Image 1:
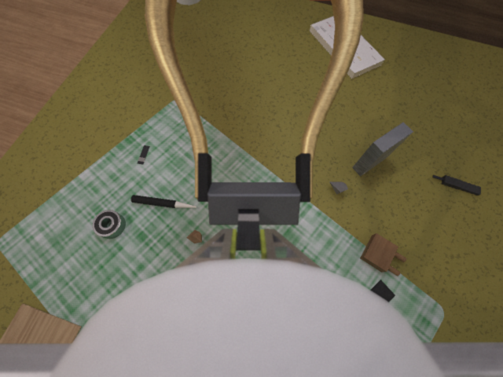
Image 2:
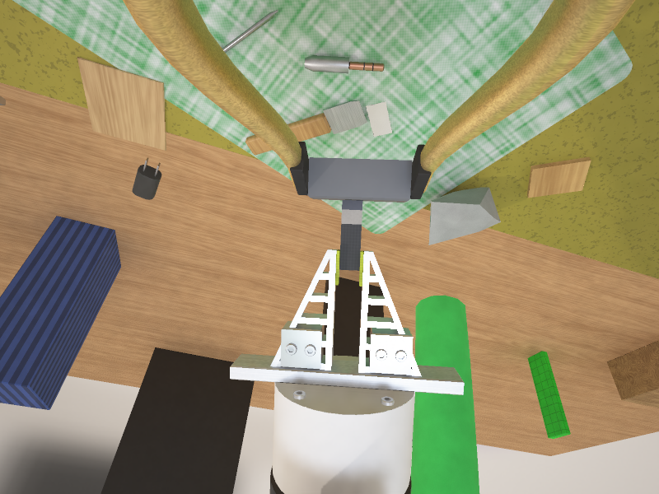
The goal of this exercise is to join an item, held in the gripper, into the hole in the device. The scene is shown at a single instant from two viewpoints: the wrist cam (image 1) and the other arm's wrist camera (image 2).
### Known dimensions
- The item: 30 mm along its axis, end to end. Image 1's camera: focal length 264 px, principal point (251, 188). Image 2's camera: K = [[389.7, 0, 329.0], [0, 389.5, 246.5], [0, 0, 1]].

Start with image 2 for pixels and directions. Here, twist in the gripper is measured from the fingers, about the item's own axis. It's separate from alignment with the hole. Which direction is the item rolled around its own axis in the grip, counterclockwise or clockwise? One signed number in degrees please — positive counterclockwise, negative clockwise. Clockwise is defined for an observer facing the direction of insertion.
0
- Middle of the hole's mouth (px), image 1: (248, 211)
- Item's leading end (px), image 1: (248, 211)
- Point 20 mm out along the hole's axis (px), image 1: (248, 234)
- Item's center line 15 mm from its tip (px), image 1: (248, 228)
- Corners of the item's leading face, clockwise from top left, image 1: (238, 210), (258, 210), (258, 212), (238, 212)
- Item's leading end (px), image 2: (352, 200)
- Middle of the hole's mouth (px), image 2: (352, 200)
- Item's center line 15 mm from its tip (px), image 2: (350, 235)
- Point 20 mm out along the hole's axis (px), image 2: (350, 247)
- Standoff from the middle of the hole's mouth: 0.2 mm
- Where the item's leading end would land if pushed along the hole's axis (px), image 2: (352, 200)
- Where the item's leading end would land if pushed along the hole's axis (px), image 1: (248, 211)
